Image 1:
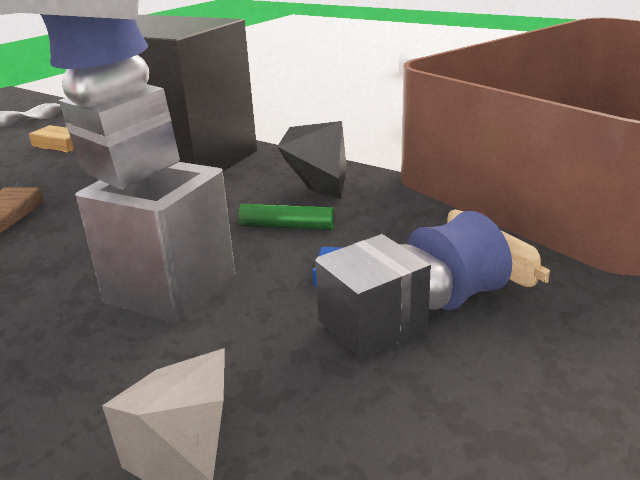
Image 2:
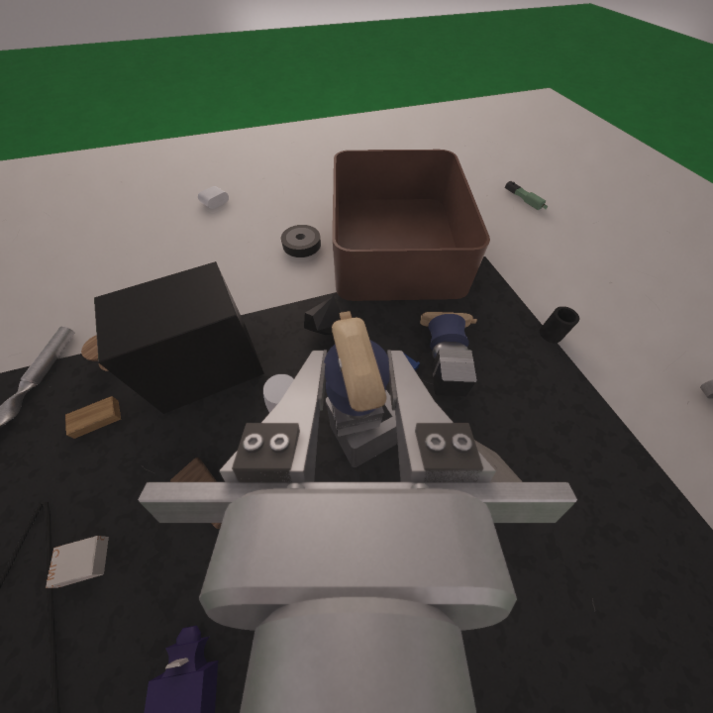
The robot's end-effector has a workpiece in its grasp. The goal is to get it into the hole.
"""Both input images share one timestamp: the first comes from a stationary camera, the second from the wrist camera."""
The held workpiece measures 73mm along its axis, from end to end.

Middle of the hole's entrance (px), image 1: (151, 181)
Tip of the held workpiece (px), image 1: (131, 168)
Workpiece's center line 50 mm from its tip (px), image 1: (91, 24)
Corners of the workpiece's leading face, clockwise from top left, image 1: (84, 173), (139, 149), (178, 162), (121, 189)
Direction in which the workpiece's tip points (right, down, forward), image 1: [0.10, 0.85, 0.52]
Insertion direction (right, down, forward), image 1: [0.05, 0.88, 0.47]
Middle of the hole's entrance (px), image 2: (364, 409)
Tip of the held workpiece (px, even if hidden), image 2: (354, 412)
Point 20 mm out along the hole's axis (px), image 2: (365, 395)
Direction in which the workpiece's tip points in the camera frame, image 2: [-0.03, 0.48, 0.88]
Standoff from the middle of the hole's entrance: 4 mm
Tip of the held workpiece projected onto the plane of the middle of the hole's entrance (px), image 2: (354, 415)
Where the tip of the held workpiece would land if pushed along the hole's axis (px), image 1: (133, 178)
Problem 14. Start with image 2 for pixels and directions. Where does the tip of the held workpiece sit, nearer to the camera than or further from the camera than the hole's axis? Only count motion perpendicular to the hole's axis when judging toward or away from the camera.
Nearer
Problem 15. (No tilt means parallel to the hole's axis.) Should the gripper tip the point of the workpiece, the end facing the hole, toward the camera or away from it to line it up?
Toward the camera
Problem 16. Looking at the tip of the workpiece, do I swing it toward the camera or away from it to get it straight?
Toward
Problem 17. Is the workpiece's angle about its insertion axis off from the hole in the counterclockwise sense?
No.
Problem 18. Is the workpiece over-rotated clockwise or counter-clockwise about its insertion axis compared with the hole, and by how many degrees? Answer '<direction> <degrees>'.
clockwise 16
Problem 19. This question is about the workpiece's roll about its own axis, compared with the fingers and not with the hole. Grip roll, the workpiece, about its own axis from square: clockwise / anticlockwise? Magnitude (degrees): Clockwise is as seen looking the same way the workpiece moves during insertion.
Anticlockwise, 13°
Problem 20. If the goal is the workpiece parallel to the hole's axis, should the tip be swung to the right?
Yes
